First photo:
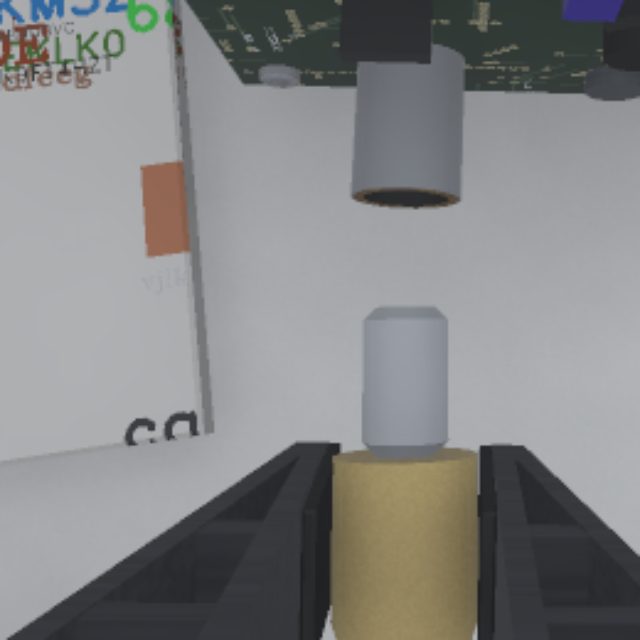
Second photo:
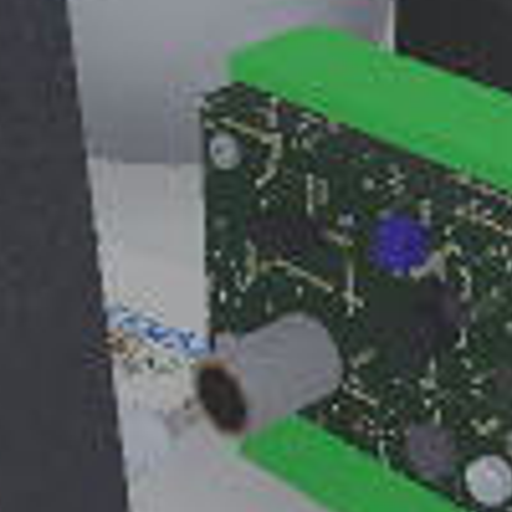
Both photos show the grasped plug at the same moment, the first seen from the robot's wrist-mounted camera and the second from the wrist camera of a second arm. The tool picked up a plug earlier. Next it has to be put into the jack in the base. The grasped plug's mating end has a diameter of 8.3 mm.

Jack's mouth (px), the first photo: (406, 198)
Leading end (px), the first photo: (405, 307)
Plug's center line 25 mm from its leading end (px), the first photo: (405, 576)
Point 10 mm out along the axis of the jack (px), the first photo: (402, 296)
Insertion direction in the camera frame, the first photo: [0.02, -0.97, 0.24]
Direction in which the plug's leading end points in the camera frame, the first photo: [-0.02, -0.98, 0.19]
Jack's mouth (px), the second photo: (221, 398)
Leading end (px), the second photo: (154, 428)
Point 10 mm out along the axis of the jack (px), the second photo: (159, 430)
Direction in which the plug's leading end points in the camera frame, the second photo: [0.72, -0.44, 0.53]
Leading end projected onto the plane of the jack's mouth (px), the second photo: (223, 393)
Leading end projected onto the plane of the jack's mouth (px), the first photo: (409, 196)
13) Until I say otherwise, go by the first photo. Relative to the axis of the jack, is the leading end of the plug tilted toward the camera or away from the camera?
Toward
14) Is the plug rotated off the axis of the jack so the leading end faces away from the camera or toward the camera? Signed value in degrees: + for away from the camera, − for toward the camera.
-2.7
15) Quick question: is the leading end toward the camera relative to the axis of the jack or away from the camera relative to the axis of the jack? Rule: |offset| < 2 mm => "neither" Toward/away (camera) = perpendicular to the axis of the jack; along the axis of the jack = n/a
neither
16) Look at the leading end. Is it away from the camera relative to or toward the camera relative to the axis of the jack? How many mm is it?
Toward, 1 mm
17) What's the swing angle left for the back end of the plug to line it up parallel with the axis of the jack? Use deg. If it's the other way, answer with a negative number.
2.2
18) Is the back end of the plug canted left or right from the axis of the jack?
Right
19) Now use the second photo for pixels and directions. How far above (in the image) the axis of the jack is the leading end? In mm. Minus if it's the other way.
0
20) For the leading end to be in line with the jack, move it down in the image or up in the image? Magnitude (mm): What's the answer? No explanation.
0 mm
